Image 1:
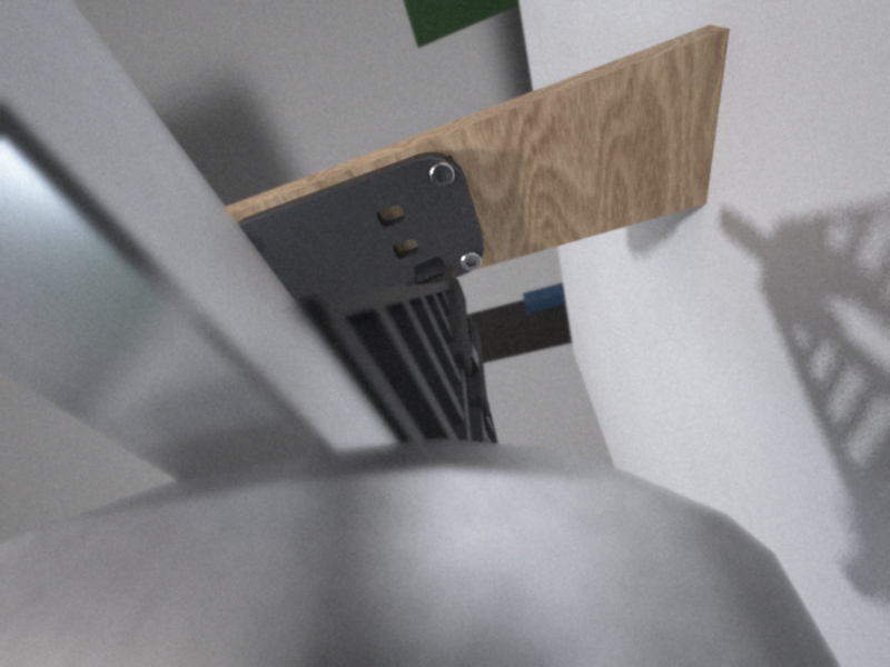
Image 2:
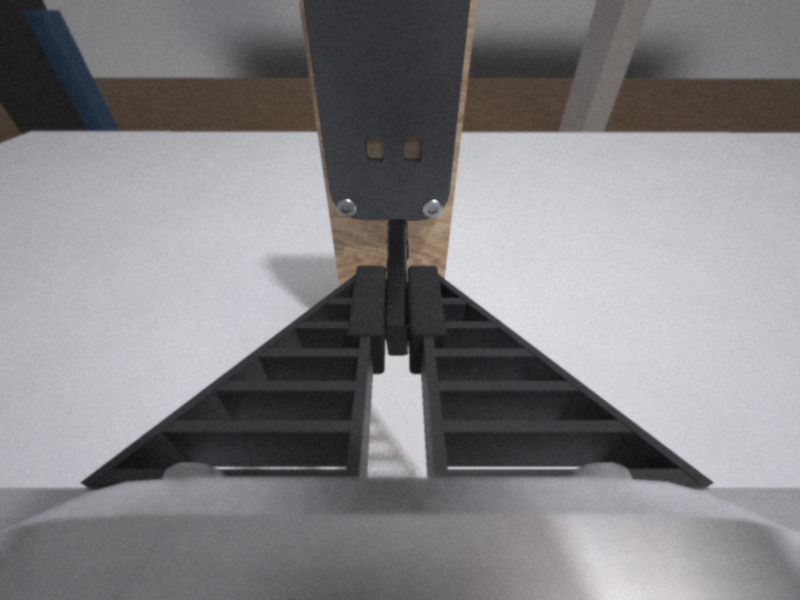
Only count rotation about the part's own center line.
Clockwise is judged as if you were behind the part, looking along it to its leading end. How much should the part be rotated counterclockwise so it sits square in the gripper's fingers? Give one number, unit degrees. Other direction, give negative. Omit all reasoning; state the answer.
-3.4
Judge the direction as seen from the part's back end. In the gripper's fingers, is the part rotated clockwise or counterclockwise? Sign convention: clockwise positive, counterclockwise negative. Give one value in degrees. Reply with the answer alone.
-3.4
